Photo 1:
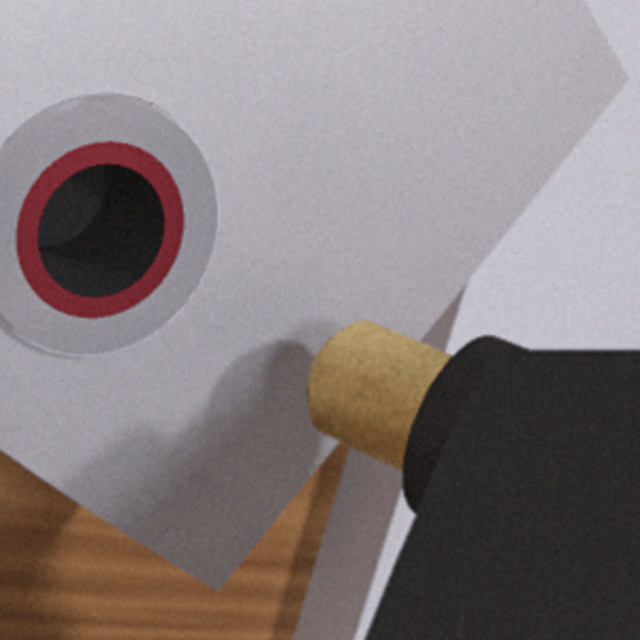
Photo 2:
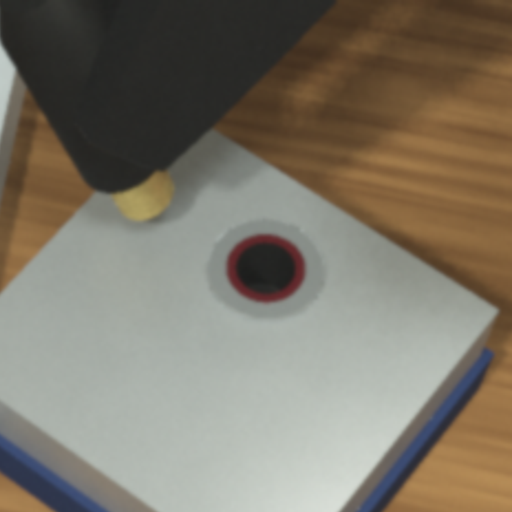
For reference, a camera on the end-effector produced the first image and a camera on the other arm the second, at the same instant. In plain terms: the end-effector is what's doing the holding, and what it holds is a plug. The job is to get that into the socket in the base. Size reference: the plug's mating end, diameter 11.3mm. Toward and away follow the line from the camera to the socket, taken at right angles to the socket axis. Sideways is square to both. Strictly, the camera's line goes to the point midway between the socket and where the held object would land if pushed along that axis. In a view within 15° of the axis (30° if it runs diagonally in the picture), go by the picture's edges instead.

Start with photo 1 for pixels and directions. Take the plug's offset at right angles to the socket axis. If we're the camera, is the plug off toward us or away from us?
away from us
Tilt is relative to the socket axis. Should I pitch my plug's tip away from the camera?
Yes.
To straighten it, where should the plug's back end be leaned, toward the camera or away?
It should be leaned toward the camera.
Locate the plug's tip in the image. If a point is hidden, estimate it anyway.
[333, 371]
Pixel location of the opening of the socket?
[102, 231]
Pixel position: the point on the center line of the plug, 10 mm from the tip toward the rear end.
[421, 410]
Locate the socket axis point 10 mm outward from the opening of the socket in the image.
[150, 270]
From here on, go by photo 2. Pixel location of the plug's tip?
[148, 200]
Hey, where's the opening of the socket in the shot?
[265, 268]
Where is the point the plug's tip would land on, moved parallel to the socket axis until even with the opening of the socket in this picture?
[148, 217]
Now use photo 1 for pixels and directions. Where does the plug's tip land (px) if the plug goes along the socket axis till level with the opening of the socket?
[303, 350]
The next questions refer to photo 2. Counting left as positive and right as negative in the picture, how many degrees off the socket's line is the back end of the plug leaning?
18.8°
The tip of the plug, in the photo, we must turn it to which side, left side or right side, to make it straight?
left
